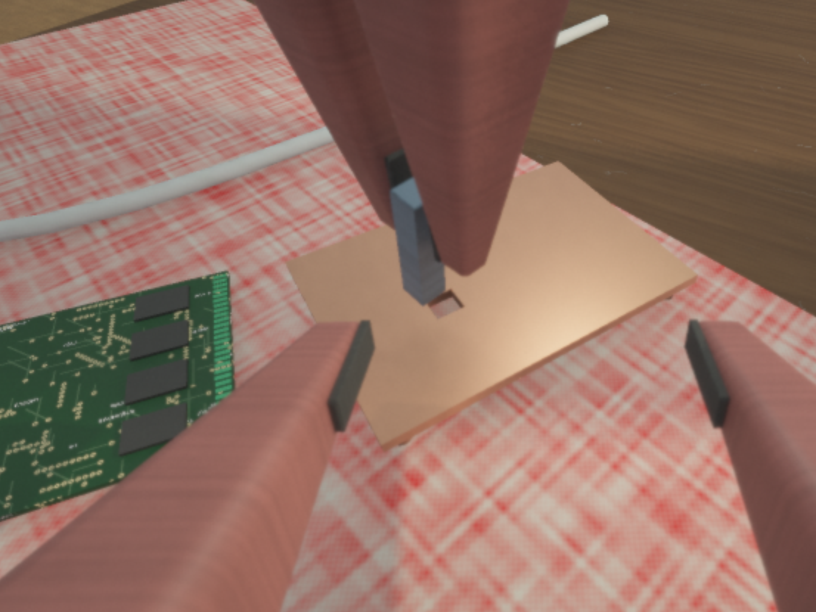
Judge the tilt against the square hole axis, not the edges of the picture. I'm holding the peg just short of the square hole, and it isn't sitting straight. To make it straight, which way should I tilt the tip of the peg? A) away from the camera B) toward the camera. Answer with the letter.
B
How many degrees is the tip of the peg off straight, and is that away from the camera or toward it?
9°, away from the camera
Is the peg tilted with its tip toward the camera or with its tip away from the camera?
It's tilted 9° with its tip away from the camera.
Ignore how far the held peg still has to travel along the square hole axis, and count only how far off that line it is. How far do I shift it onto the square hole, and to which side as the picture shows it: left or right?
4 mm to the right
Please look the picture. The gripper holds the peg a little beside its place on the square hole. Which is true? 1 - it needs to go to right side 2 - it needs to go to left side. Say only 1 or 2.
1
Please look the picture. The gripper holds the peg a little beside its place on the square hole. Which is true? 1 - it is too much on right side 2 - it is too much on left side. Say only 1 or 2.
2
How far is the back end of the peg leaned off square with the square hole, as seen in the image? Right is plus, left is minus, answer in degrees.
4°
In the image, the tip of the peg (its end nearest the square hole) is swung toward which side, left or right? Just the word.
left
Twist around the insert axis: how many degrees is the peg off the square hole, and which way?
14°, counterclockwise
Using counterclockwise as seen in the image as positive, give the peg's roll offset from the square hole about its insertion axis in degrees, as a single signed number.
14
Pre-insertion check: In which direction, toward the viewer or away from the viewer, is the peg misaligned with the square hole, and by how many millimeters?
Toward the viewer, 4 mm
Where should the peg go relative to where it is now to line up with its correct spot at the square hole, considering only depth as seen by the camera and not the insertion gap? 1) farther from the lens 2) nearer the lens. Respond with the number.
1
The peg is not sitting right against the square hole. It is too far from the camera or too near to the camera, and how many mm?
Too near to the camera, by 4 mm.
